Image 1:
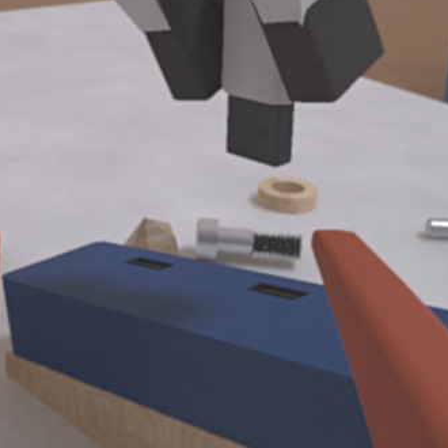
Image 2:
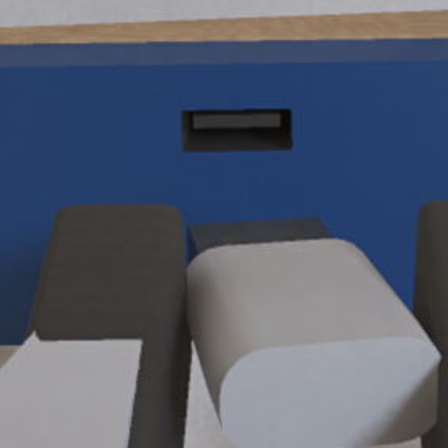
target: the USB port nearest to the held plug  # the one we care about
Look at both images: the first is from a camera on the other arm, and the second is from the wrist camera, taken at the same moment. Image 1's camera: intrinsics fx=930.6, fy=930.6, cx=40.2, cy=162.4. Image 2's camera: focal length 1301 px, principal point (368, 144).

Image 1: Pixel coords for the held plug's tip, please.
(257, 157)

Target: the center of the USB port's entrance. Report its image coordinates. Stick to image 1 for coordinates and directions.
(277, 291)

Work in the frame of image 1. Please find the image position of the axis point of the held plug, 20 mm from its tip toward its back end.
(262, 51)

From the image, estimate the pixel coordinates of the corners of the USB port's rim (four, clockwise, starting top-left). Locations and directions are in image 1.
(244, 289), (260, 282), (310, 293), (294, 300)

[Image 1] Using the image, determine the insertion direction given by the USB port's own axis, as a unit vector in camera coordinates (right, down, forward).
[0.14, 0.97, 0.18]

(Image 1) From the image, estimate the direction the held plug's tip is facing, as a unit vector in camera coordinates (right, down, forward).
[0.03, 0.94, 0.33]

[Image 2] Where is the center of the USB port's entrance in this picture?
(236, 130)

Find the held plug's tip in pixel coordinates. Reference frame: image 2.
(253, 243)

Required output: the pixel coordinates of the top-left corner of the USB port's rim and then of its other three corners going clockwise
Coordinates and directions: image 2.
(180, 110), (291, 108), (292, 150), (181, 152)

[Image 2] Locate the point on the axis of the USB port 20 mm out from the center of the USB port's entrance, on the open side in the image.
(227, 172)

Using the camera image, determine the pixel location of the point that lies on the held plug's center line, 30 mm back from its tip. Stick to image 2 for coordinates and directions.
(320, 368)

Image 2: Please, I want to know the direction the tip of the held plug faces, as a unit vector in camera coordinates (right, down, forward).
[-0.24, -0.21, 0.95]

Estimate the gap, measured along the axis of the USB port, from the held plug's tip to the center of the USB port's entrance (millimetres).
28.0 mm

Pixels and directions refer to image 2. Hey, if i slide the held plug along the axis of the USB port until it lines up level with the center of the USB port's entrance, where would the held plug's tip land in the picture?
(262, 172)

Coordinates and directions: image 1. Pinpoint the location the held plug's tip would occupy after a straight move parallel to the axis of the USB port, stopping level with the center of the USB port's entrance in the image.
(271, 301)

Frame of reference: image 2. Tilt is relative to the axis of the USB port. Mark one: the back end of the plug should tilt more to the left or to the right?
left

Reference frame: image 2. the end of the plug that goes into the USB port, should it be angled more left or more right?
right

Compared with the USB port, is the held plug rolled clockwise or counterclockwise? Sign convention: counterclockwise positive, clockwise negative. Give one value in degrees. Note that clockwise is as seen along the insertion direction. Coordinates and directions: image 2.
0

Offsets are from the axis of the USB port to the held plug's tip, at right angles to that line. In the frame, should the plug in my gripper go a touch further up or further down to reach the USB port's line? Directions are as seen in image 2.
up

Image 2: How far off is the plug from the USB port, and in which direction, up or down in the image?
4.8 mm down
